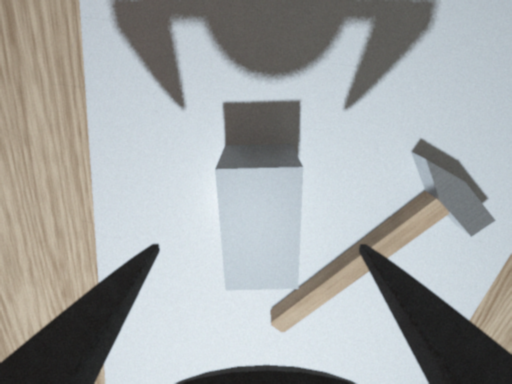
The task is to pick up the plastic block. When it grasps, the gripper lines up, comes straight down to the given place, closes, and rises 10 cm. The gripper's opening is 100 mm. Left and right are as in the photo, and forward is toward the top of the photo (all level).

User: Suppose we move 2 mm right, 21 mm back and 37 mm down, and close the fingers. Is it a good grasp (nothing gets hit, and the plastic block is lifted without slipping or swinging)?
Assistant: No.

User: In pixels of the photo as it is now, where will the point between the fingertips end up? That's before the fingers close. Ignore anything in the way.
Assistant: (261, 241)

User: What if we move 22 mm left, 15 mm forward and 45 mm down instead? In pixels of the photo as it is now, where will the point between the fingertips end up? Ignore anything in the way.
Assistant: (223, 185)

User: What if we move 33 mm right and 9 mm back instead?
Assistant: (323, 262)
